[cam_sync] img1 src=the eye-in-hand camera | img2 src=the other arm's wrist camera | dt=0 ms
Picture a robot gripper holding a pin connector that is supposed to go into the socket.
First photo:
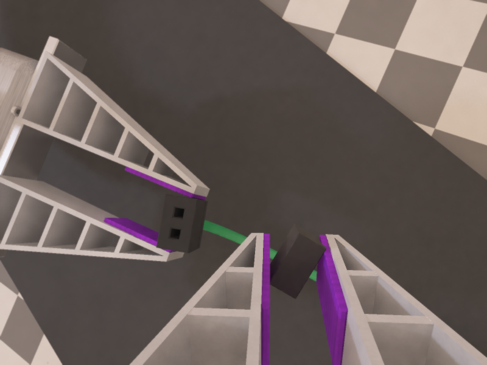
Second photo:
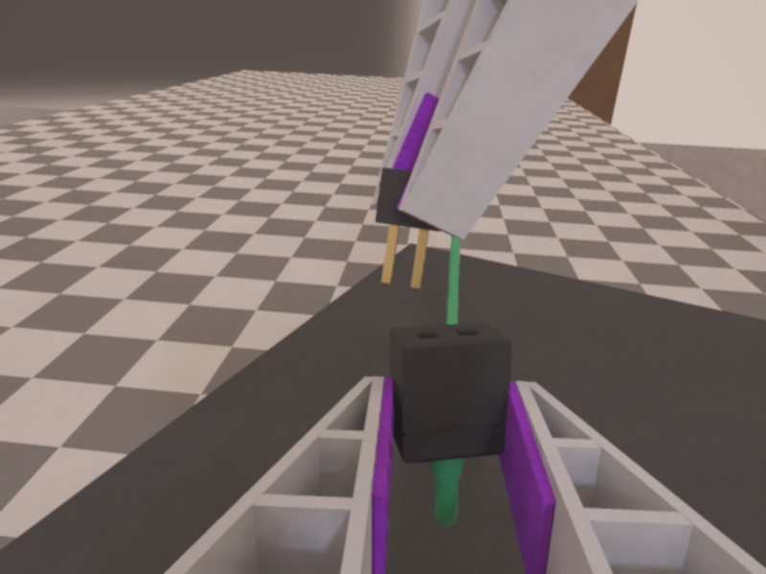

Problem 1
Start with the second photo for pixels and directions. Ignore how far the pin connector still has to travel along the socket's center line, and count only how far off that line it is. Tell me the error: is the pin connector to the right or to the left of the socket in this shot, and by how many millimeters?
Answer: To the left, 10.5 millimeters
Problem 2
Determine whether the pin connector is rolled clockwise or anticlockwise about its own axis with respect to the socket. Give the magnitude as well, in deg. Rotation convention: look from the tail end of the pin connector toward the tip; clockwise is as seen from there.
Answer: Clockwise, 21°
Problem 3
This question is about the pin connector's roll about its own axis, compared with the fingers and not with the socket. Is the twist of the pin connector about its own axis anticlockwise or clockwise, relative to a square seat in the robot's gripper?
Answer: Clockwise
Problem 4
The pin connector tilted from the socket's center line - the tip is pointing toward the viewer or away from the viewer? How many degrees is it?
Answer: Toward, 4°
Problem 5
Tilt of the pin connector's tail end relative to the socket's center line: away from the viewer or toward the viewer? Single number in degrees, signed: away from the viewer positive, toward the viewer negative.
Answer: 4
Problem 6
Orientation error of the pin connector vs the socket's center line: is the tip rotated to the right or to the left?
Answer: Left
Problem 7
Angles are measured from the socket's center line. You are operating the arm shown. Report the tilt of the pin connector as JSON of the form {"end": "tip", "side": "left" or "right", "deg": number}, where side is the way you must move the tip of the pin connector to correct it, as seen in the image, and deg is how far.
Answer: {"end": "tip", "side": "right", "deg": 9}
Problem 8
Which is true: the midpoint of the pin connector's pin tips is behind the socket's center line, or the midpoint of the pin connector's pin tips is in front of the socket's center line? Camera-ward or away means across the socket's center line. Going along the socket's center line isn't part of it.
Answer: Behind
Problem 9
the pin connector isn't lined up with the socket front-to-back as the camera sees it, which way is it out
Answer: back, away from the camera
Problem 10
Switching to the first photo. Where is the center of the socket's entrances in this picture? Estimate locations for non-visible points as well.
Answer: [176, 223]
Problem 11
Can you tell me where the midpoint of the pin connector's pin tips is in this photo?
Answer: [289, 240]
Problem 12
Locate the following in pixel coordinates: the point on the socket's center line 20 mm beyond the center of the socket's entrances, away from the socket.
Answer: [160, 224]
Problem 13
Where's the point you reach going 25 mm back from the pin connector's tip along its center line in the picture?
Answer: [295, 261]
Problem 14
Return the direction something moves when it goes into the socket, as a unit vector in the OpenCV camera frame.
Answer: [0.07, 0.09, 0.99]
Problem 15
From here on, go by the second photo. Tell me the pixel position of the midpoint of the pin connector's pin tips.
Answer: [401, 284]
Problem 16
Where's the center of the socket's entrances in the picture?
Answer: [447, 333]
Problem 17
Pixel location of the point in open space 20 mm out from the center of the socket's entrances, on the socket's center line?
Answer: [448, 229]
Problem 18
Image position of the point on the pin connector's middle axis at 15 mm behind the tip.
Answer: [409, 229]
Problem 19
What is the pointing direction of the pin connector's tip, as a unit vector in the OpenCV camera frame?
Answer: [-0.14, 0.98, 0.15]
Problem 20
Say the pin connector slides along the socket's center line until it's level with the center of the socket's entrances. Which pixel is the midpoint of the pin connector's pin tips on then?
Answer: [401, 288]
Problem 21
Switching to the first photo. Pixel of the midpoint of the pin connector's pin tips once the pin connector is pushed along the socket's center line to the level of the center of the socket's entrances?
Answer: [289, 240]
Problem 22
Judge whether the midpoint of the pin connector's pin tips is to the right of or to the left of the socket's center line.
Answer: Right
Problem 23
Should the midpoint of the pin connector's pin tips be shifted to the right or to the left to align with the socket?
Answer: Left
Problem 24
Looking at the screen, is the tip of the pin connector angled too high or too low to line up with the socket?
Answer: Too high
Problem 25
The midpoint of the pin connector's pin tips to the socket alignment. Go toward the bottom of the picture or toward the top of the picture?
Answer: Up
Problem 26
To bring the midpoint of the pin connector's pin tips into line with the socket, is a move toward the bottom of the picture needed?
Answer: No
